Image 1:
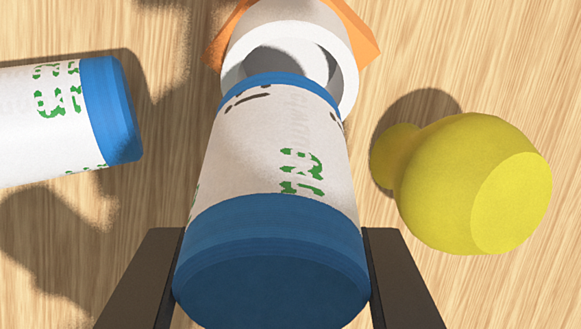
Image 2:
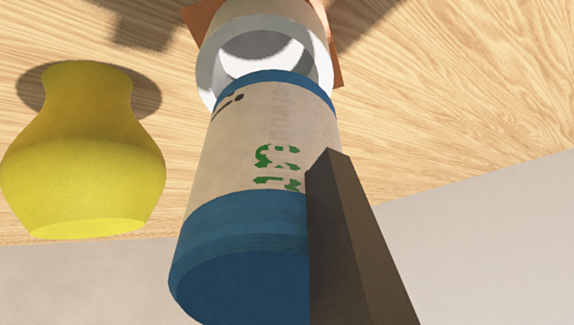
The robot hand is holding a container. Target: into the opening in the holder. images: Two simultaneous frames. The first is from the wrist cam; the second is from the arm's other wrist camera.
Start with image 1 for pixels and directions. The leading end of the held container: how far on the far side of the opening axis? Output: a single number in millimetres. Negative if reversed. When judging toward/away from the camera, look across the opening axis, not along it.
-3.2

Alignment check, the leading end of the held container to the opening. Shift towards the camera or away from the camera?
away

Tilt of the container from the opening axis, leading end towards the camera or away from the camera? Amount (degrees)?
0 degrees
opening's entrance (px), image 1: (289, 89)
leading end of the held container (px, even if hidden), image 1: (278, 124)
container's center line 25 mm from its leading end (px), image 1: (276, 180)
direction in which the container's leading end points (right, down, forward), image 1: [0.00, -0.67, 0.74]
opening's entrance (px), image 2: (264, 83)
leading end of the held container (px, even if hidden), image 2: (274, 121)
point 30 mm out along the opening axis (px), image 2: (260, 132)
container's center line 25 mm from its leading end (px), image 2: (272, 176)
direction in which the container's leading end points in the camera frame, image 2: [0.00, -0.67, 0.74]
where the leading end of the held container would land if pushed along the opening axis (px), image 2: (276, 80)
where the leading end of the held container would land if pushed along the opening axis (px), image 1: (280, 82)
